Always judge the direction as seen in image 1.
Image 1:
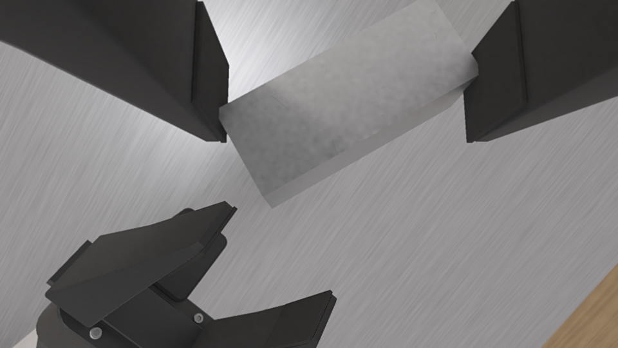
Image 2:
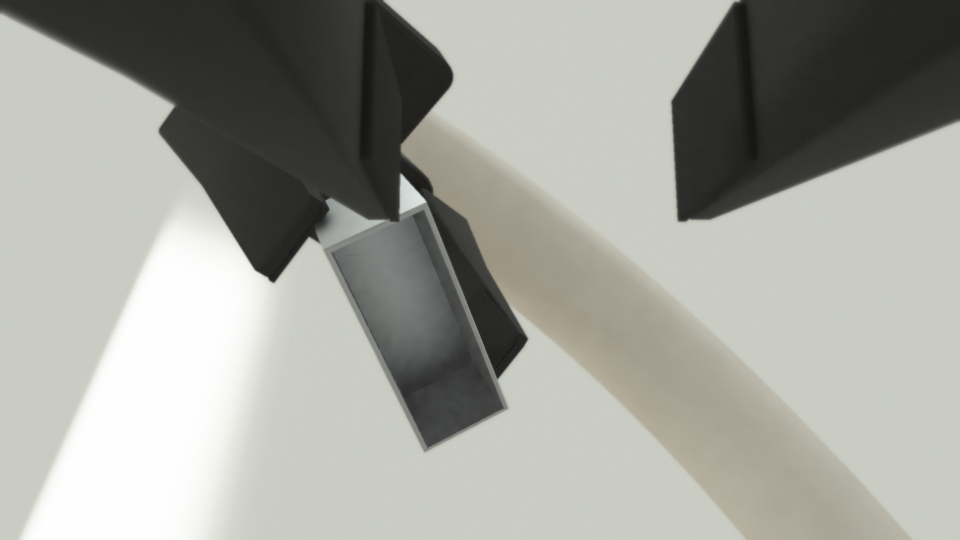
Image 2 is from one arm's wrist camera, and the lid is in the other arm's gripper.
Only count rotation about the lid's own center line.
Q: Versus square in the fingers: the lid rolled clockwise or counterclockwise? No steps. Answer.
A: counterclockwise
